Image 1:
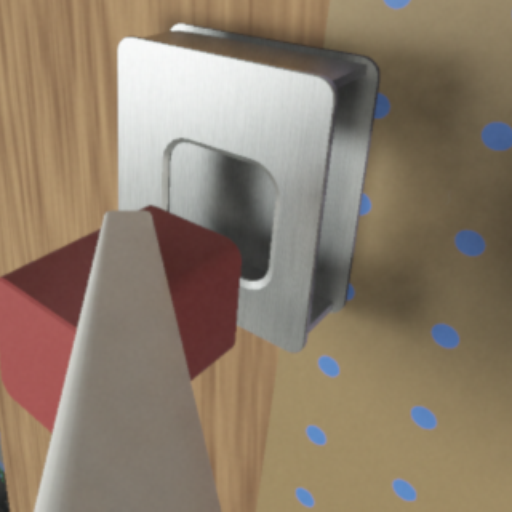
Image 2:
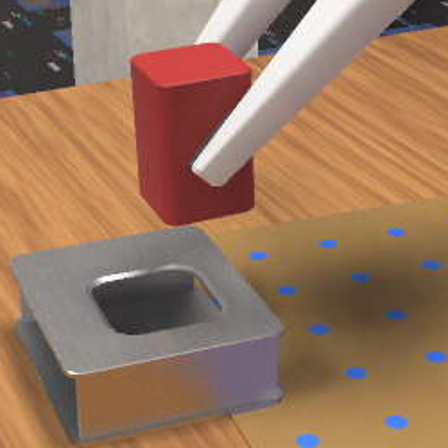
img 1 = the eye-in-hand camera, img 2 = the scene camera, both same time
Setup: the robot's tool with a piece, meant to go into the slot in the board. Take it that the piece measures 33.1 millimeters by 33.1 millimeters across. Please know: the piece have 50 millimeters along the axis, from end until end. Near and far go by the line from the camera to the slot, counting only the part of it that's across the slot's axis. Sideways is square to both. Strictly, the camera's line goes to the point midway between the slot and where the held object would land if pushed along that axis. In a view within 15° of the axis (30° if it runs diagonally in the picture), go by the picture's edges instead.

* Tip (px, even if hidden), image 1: [188, 274]
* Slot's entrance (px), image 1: [215, 212]
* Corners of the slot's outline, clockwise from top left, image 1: [167, 137], [276, 173], [265, 291], [164, 244]
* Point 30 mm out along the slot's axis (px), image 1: [154, 249]
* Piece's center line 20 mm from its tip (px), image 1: [136, 307]
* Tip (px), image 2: [196, 200]
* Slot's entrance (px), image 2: [156, 298]
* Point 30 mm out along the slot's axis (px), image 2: [153, 222]
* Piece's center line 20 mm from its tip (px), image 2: [193, 147]
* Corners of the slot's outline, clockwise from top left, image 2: [85, 282], [190, 263], [230, 314], [118, 336]
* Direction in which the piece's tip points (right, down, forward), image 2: [0.05, 0.86, 0.52]
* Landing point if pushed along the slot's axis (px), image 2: [197, 288]
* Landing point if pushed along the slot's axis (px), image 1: [258, 226]
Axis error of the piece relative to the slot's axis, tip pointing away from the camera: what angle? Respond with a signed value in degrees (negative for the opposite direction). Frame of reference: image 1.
-1
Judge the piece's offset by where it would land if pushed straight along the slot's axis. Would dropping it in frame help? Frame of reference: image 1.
No
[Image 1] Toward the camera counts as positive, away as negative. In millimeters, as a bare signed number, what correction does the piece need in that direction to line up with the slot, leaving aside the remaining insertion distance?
-12
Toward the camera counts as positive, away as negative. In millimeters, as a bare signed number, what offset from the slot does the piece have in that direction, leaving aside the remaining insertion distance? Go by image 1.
12
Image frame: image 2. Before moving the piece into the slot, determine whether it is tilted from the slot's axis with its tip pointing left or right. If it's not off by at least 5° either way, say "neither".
neither
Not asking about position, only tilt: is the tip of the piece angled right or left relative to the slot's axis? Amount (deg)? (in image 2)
2° right
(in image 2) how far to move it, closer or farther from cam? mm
closer, 6 mm
